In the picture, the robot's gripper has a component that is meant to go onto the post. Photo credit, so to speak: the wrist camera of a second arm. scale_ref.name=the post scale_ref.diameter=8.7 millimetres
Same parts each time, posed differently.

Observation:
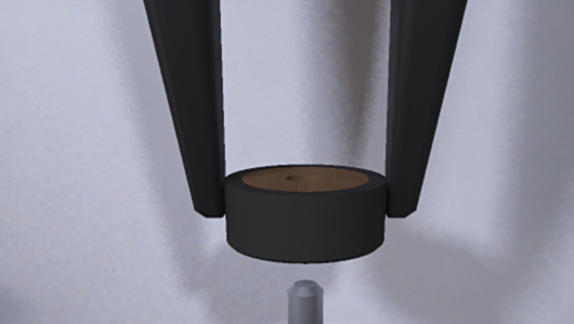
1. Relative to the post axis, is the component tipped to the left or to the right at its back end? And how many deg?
0°
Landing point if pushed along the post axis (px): (305, 283)
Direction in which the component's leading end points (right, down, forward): [0.00, 0.94, 0.34]
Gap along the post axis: 10.7 mm

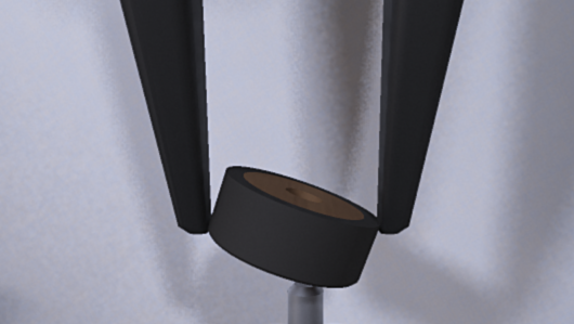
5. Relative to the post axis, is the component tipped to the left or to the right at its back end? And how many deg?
Right, 19°
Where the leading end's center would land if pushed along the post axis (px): (283, 287)
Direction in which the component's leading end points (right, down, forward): [-0.33, 0.90, 0.29]
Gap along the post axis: 8.2 mm
